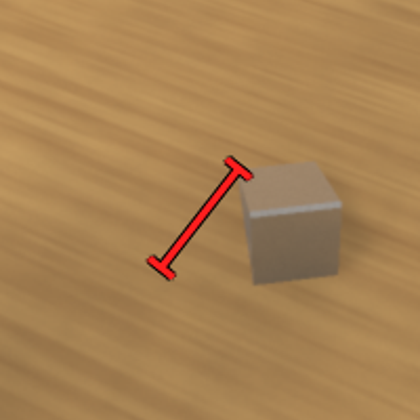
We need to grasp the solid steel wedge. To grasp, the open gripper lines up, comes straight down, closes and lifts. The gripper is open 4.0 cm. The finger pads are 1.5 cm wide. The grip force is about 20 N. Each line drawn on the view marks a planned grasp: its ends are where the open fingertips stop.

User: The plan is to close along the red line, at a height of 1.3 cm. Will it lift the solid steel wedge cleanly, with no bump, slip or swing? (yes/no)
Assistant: no
